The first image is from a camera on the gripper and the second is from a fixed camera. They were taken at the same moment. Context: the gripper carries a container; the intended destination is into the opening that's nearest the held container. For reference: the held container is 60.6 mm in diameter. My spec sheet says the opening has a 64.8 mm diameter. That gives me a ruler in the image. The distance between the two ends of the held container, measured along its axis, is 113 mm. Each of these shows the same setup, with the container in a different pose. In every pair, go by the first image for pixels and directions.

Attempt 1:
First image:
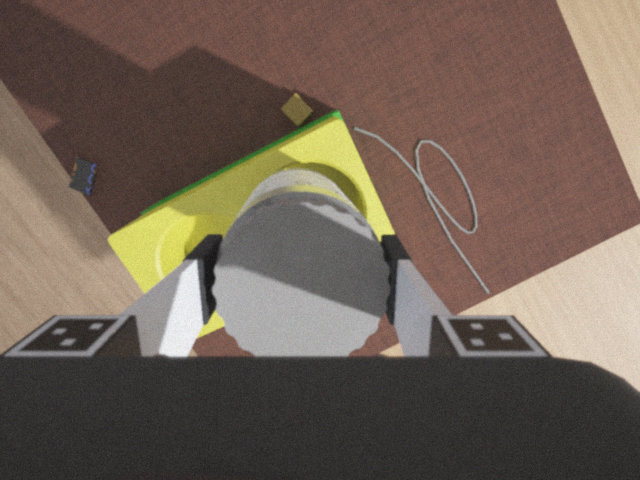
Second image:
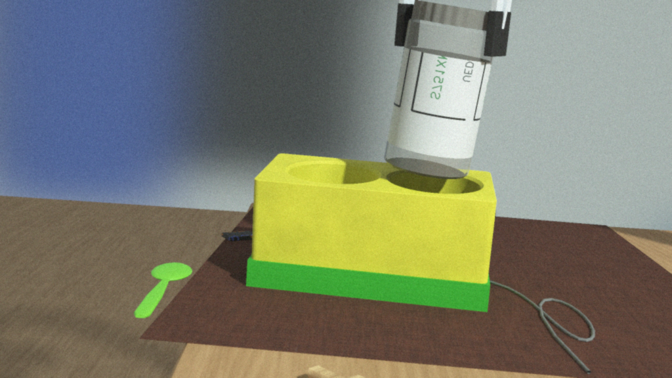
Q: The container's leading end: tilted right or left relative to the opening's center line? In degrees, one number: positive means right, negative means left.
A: -4
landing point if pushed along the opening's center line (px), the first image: (298, 216)
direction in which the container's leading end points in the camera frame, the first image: [-0.08, -0.26, 0.96]
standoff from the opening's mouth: 7.8 mm

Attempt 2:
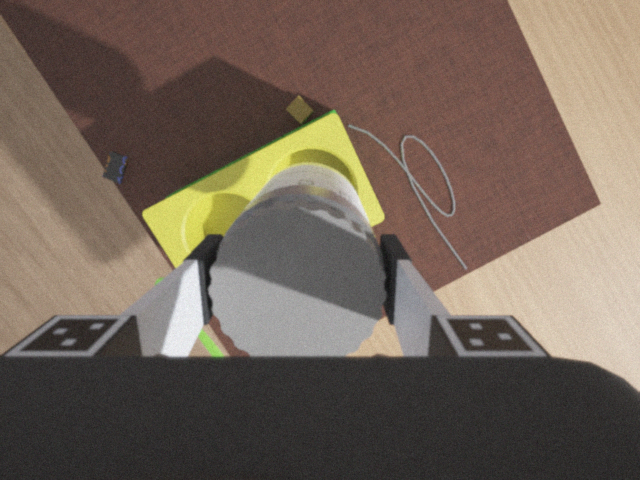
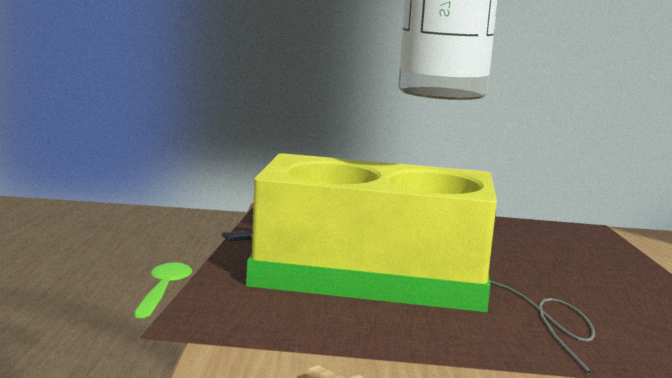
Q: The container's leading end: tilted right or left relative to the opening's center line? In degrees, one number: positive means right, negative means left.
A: 0
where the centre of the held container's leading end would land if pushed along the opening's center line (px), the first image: (311, 195)
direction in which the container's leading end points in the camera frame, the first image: [0.00, -0.30, 0.95]
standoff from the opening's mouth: 62.2 mm

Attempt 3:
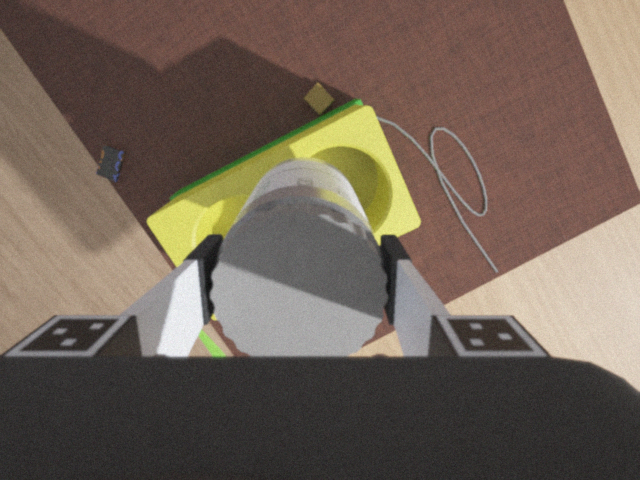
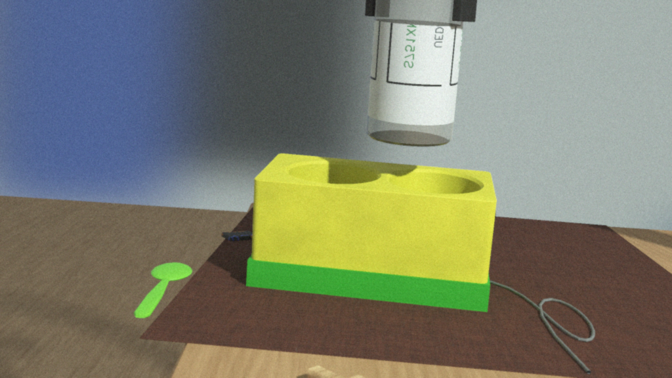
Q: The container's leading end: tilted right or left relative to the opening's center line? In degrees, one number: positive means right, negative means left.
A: 0
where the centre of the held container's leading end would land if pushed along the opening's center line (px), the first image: (304, 198)
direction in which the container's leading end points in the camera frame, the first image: [-0.03, -0.33, 0.94]
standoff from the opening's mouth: 27.0 mm
